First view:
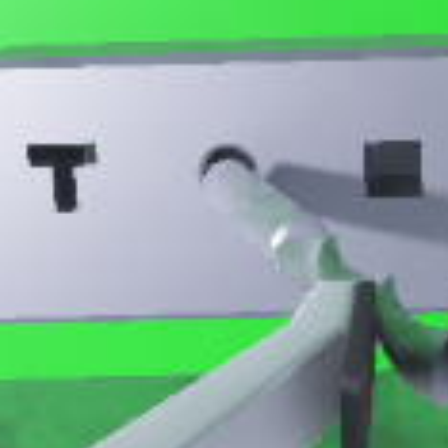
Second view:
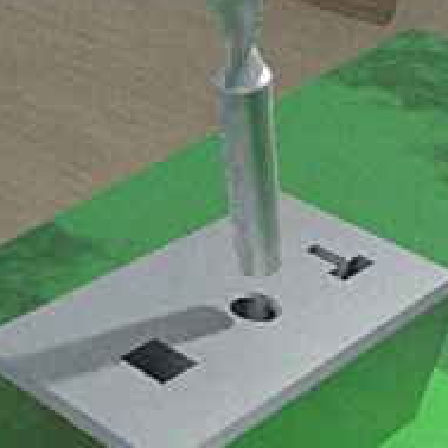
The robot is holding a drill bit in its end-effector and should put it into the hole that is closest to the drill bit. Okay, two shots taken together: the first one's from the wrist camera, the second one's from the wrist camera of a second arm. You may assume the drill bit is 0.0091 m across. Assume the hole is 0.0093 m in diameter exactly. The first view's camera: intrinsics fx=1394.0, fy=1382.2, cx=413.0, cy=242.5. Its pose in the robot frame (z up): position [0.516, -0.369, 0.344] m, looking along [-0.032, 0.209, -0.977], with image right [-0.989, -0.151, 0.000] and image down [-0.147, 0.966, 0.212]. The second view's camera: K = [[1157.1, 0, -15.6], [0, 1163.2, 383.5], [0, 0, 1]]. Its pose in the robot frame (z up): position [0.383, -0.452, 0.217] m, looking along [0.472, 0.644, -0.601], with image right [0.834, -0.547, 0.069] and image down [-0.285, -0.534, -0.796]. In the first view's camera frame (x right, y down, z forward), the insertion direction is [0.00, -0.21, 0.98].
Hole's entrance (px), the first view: (228, 173)
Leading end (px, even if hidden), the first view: (226, 184)
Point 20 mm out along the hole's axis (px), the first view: (213, 192)
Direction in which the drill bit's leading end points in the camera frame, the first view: [-0.37, -0.24, 0.90]
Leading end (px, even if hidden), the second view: (259, 264)
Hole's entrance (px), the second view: (253, 306)
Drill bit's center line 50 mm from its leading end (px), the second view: (239, 49)
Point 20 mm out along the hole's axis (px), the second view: (275, 218)
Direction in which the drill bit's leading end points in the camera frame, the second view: [0.24, 0.63, 0.74]
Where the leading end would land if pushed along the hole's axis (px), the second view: (249, 307)
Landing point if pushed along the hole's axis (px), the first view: (234, 175)
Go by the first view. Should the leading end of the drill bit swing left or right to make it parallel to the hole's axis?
Right
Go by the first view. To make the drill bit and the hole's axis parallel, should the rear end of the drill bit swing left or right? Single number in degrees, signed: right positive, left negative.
-22
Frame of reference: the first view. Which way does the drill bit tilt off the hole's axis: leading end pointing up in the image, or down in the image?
Up
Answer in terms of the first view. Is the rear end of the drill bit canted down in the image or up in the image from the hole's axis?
Down
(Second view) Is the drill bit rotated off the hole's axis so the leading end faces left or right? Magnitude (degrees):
Right, 13°
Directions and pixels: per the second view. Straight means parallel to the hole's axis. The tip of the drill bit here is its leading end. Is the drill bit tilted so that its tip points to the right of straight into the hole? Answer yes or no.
yes
